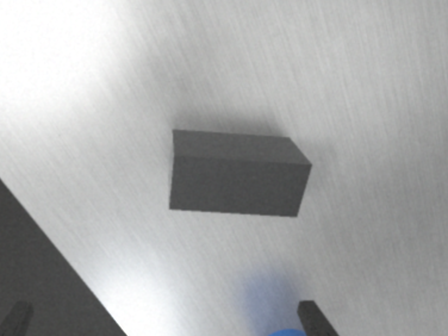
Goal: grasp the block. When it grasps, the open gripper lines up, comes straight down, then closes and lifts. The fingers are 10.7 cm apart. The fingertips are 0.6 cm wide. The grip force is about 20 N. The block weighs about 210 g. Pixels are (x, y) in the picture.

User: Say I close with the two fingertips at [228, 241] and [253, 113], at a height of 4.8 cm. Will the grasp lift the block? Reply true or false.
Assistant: true
